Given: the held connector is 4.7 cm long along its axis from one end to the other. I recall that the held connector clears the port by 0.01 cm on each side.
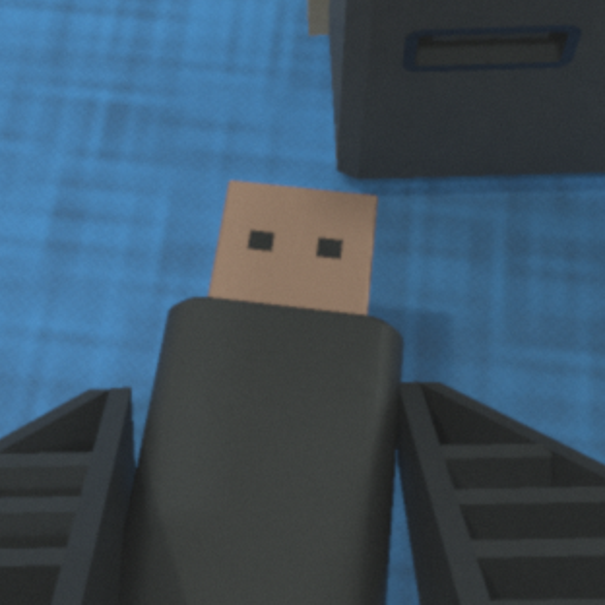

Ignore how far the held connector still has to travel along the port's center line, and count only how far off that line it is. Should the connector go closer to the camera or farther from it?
Closer
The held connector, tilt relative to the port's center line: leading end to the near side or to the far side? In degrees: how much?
13 degrees to the far side
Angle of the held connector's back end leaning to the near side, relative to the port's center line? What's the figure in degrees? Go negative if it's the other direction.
13
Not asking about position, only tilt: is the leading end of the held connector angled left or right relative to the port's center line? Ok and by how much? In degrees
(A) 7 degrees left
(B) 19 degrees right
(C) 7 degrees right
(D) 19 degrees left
C
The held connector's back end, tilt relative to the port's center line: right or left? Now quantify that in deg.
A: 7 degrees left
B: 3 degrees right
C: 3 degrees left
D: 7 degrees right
A
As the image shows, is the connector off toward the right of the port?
No
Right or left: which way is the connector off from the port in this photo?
It's off to the left.
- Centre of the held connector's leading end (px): [302, 202]
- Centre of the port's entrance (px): [490, 48]
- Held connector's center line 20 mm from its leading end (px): [272, 428]
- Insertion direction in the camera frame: [-0.01, -0.85, 0.52]
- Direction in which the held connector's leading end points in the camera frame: [0.14, -0.72, 0.67]
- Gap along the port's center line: 12.2 mm
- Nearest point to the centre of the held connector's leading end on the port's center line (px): [507, 181]
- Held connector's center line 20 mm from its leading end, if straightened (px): [313, 451]
